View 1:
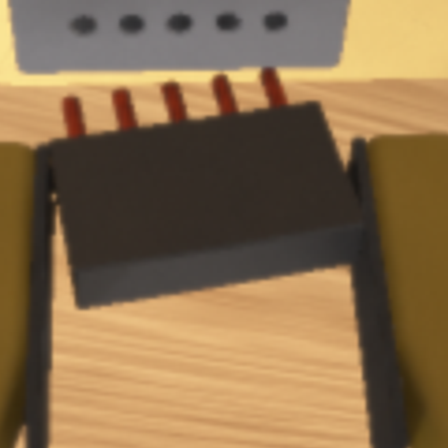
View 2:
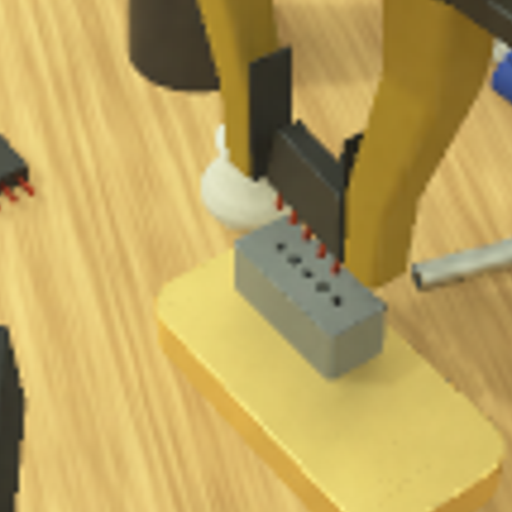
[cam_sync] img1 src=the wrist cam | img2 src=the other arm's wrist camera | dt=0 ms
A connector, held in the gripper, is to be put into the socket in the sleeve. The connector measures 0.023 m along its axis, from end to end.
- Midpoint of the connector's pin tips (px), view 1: x=170, y=87
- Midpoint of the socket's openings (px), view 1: x=180, y=24
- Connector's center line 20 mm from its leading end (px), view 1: x=213, y=241
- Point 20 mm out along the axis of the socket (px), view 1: x=187, y=175
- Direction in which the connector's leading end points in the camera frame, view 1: [-0.17, -0.73, 0.67]
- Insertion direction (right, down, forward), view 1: [-0.01, -0.79, 0.62]
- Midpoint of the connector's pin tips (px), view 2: x=307, y=238
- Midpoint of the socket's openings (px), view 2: x=308, y=272
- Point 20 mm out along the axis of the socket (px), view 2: x=310, y=205
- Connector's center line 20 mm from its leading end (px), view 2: x=324, y=176
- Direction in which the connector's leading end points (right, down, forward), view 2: [-0.14, 0.59, 0.79]
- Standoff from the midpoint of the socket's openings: 0.0092 m
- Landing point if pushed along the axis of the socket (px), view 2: x=306, y=268
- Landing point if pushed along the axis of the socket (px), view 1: x=167, y=22
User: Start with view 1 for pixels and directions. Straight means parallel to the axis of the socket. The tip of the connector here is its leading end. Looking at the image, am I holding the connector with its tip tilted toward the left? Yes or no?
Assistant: Yes
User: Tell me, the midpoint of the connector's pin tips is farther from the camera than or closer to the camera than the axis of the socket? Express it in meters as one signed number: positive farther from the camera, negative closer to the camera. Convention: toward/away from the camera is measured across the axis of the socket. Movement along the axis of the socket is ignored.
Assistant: -0.0005
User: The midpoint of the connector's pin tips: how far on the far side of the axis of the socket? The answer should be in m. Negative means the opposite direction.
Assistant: -0.0005
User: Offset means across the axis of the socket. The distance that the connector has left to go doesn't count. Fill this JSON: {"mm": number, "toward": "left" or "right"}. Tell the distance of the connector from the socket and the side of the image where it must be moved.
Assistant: {"mm": 1.3, "toward": "right"}
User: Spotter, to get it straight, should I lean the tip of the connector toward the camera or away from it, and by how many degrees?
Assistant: Toward the camera, 4°
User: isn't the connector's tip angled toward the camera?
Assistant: no
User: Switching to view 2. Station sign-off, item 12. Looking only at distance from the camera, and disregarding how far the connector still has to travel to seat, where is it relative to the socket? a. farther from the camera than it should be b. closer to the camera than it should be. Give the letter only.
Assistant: a
